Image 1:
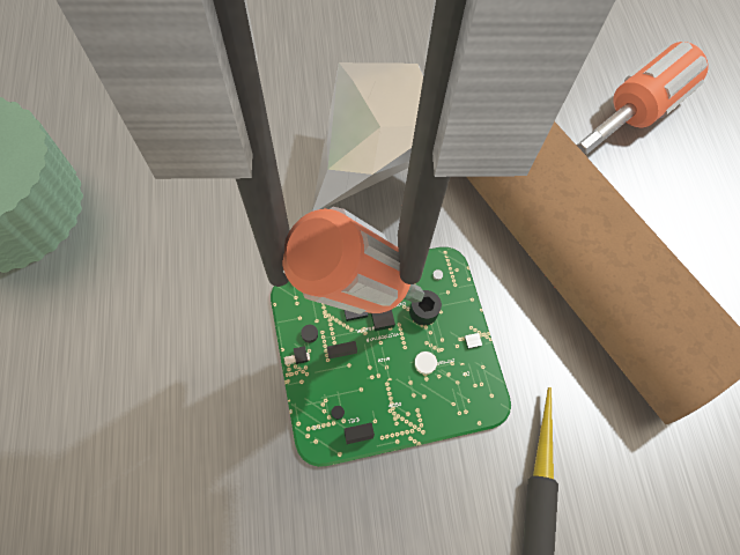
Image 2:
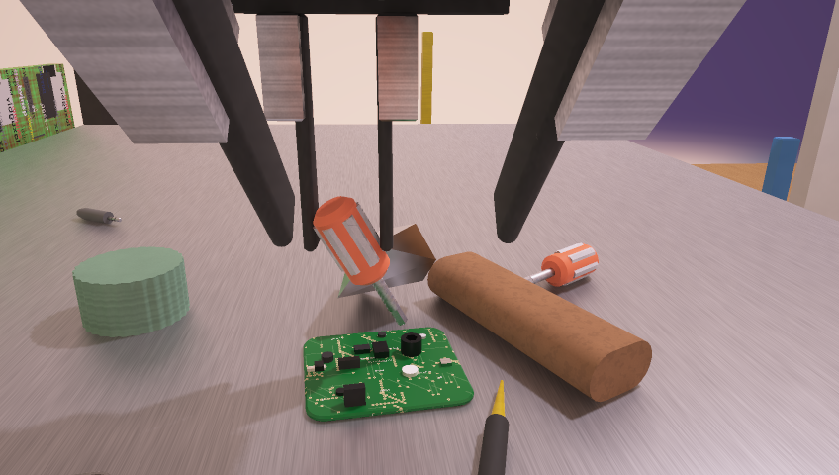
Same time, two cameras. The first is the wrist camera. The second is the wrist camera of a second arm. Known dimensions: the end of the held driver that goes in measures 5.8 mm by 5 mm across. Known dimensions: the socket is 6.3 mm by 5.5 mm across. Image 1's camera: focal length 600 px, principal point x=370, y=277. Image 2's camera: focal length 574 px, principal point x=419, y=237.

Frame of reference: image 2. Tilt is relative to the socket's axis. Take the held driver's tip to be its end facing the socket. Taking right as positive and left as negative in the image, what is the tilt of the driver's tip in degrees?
26.1°

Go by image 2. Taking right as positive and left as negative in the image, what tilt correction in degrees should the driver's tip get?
-26.1°

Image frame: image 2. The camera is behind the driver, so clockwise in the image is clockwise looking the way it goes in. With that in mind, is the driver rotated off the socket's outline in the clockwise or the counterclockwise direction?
It's rotated off in the clockwise direction.

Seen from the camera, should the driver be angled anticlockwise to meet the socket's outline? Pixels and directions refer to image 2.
Yes

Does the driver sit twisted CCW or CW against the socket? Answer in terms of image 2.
It sits twisted 10.8° CW.

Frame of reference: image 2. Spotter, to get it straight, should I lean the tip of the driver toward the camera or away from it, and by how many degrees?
Toward the camera, 12.0°

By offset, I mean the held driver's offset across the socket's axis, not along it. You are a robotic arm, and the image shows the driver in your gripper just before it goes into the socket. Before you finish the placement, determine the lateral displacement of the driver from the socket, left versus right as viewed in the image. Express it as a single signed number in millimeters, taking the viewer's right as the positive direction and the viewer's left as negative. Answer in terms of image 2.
-4.4 mm

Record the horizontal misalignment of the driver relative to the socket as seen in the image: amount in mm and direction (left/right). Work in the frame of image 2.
4.4 mm left
